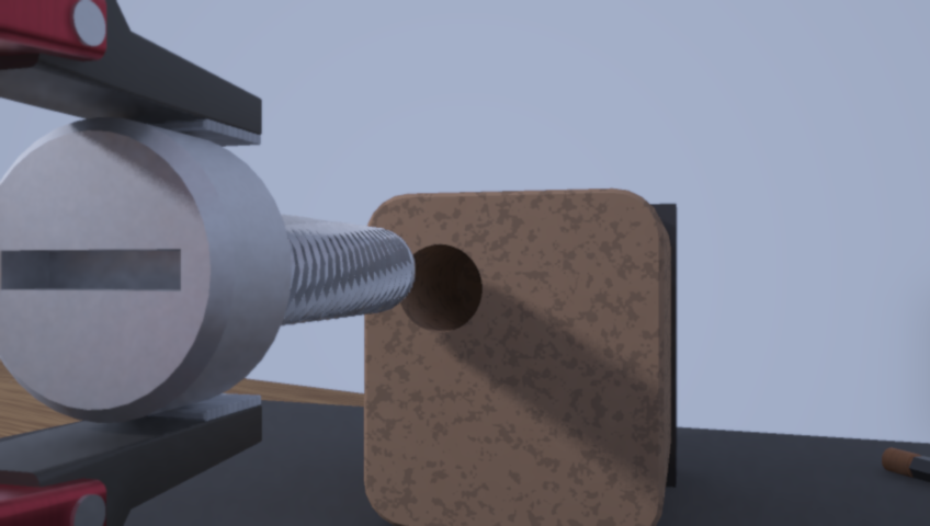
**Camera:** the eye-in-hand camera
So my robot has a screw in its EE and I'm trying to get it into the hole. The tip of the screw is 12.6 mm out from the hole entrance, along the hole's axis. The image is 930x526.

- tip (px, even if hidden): [376, 270]
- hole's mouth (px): [439, 288]
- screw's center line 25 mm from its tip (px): [330, 270]
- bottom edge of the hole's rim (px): [440, 332]
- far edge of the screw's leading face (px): [340, 270]
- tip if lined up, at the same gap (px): [423, 289]
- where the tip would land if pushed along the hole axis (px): [395, 270]
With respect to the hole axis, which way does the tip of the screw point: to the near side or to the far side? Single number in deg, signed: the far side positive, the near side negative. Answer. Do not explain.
-0.6
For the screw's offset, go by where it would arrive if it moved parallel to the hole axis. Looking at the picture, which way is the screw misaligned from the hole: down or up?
Up
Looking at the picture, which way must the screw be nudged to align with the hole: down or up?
Down
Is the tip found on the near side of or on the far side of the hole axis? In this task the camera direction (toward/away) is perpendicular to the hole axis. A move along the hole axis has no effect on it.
far side
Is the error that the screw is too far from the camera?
Yes
